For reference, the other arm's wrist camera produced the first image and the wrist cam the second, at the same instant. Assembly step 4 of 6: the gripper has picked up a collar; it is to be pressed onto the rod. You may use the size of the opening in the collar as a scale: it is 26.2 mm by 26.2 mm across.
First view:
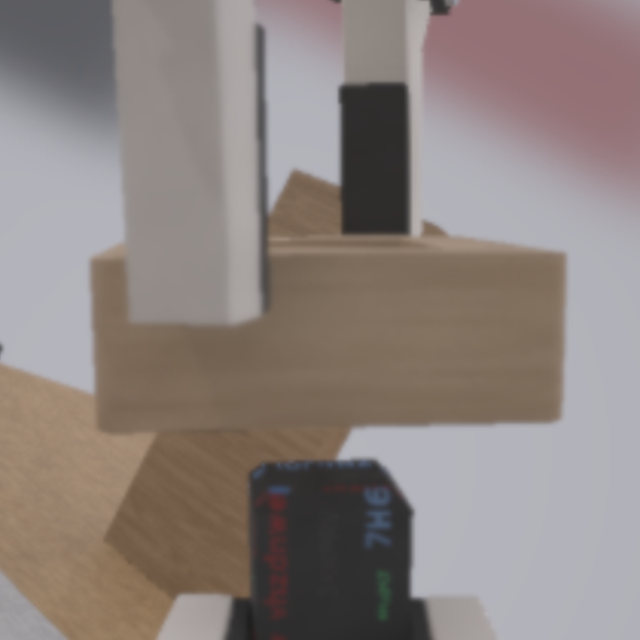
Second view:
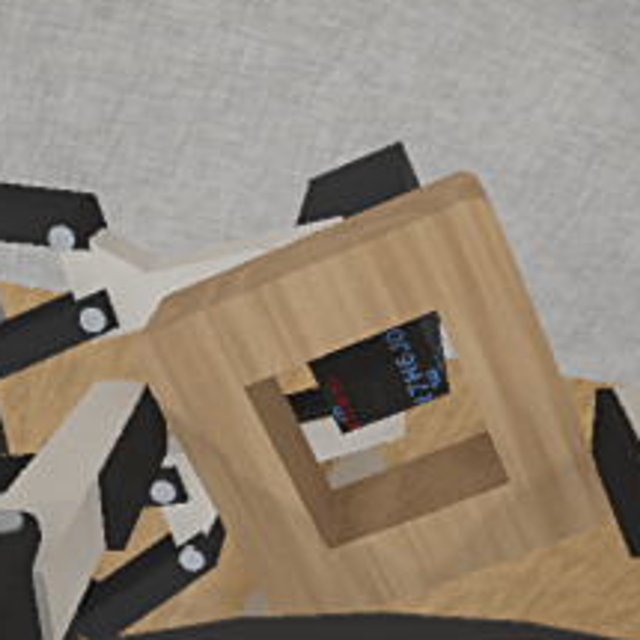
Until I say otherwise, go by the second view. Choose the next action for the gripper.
It's lined up and straight, so slide it straight on.

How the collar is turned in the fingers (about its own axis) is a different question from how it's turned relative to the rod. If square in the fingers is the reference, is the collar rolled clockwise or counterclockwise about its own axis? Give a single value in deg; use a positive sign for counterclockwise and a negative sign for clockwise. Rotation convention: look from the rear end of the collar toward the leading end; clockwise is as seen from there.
24
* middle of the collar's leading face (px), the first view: (313, 387)
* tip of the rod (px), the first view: (325, 474)
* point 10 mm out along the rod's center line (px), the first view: (325, 394)
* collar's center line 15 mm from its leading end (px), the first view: (312, 264)
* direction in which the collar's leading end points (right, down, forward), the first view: [0.02, 0.97, 0.23]
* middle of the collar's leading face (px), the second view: (379, 384)
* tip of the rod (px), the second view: (372, 369)
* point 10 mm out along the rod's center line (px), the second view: (372, 394)
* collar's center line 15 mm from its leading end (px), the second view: (379, 428)
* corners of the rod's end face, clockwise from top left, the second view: (309, 346), (398, 310), (434, 392), (348, 425)
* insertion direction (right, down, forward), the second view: [0.07, -0.26, 0.96]
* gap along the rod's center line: 10.7 mm
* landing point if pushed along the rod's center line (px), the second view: (379, 358)
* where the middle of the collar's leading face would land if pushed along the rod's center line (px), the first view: (313, 471)

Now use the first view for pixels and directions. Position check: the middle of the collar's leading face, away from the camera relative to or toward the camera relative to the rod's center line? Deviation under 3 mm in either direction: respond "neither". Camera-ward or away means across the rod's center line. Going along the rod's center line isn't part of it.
neither

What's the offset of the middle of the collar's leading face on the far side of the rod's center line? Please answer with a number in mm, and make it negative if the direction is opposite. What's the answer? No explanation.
1.5

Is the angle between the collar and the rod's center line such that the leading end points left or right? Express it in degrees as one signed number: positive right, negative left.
0
